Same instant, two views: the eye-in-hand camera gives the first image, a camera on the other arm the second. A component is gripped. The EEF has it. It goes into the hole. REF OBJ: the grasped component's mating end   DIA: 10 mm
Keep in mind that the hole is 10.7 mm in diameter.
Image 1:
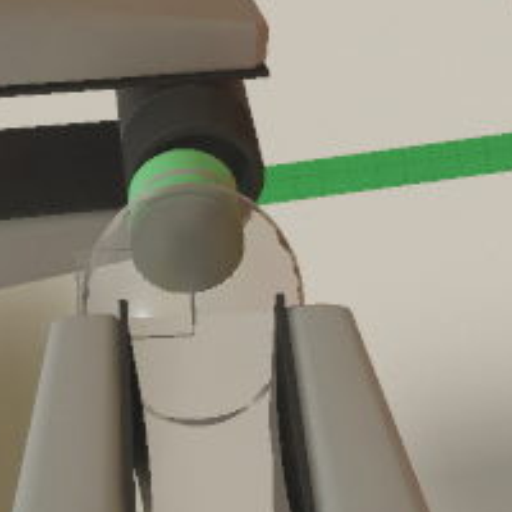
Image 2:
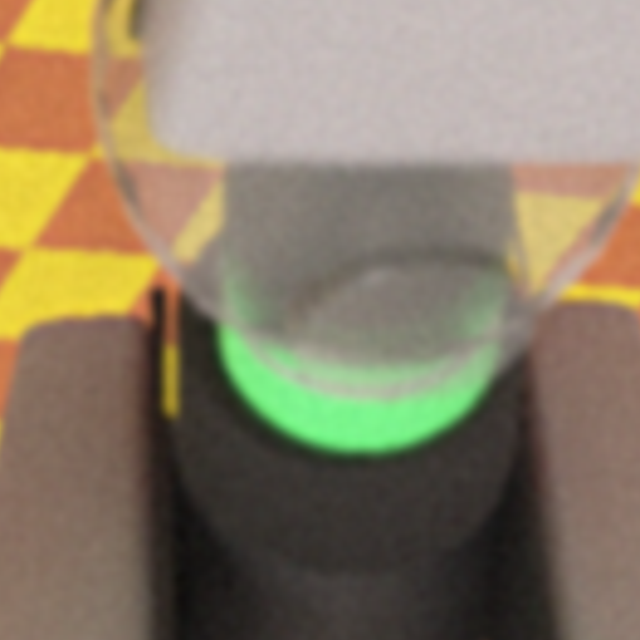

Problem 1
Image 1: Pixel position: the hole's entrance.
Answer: x=196, y=182
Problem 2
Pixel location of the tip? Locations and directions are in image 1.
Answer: x=182, y=193
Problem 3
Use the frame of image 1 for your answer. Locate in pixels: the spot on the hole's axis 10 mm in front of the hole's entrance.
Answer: x=207, y=246
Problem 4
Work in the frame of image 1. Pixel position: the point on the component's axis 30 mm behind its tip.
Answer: x=204, y=412
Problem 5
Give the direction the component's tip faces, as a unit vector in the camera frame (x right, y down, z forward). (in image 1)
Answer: [-0.09, -0.47, 0.88]
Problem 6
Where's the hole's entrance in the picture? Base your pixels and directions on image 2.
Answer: x=351, y=320
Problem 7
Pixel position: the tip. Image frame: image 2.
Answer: x=360, y=330
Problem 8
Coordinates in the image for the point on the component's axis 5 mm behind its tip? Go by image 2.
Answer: x=365, y=251
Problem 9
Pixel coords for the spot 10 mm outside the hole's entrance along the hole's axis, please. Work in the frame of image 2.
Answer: x=363, y=149
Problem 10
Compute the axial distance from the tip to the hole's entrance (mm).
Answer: 1.4 mm
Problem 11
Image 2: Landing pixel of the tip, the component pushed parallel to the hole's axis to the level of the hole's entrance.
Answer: x=358, y=353
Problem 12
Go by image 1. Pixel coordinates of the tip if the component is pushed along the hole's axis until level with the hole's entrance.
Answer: x=181, y=184
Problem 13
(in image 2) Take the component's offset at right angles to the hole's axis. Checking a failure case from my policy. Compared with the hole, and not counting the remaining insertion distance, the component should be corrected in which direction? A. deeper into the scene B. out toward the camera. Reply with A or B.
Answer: A
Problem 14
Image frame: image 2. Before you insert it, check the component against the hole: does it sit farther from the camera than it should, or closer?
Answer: Closer
